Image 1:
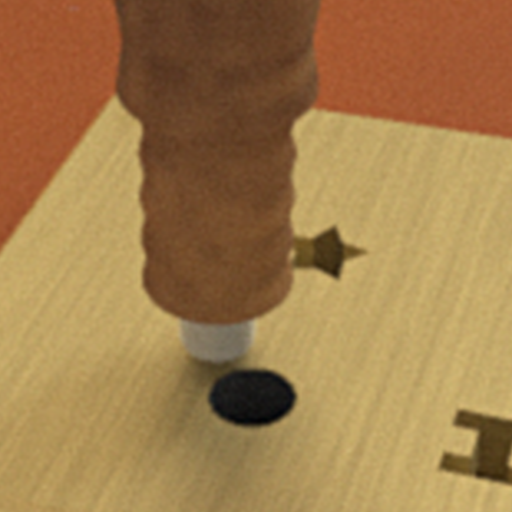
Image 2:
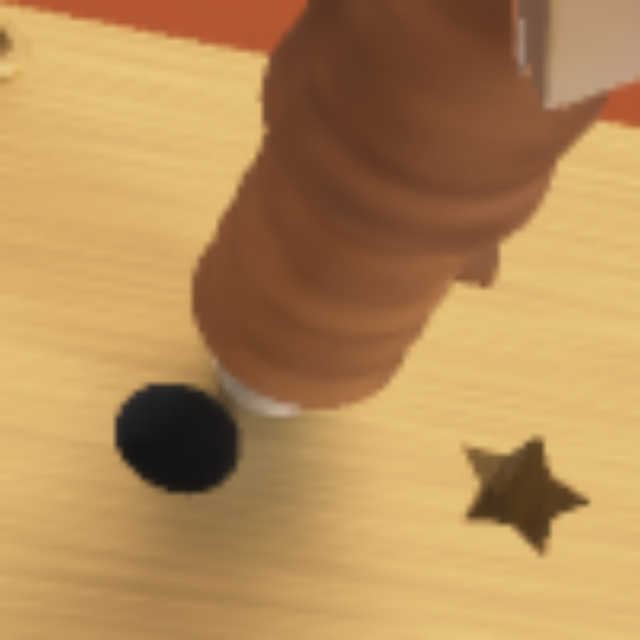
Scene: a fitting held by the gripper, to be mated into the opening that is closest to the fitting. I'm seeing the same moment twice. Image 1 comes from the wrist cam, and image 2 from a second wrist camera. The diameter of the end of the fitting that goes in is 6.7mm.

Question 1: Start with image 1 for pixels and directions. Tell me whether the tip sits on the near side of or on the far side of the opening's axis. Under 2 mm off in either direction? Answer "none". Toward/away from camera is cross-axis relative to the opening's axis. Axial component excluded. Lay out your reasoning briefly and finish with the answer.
Image 1: tip at (217, 337), opening at (252, 397)
Image 2: tip at (267, 368), opening at (178, 437)
Let g be the gap along the axis, d the offset away from image 1's camera, and s the offset to the right in image 1
s ≈ -2.8 mm
In image 1 it looks 5.3 mm out along the axis: 0.74 g + 0.67 d + 0.01 s = 5.3
In image 2 it looks 2.9 mm across the axis (right is positive): 0.76 d + 0.65 s = 2.9
Solving: g = 1.6 mm, d = 6.2 mm
Answer: Far side
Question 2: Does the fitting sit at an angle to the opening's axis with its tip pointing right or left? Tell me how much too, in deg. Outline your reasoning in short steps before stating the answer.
Tip at (217, 337)
30 mm back along its center line: (217, 48)
If it were straight, that would be at (201, 48)
The difference has a component of 15.4 px right
At about 12.46 px/mm, that's 15.4 / 12.46 = 1.2 mm
Its back end leans asin(1.2 / 30) = 2° that way, so its tip points left
Answer: Left, 2°
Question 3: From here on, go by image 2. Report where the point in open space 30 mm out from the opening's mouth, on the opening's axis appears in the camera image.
(325, 142)
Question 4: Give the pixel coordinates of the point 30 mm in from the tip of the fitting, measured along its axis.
(429, 89)
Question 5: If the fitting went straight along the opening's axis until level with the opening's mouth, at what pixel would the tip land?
(261, 381)
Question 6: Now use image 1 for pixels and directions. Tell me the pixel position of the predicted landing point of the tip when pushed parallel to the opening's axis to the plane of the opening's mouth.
(218, 350)
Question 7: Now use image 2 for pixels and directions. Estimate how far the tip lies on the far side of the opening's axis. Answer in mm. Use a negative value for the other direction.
+6.3
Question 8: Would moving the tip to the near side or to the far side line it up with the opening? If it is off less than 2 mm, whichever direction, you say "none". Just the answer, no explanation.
Near side
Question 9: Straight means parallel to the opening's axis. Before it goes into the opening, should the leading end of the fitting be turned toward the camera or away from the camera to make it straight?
toward
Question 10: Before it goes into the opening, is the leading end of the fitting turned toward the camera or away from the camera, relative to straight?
away
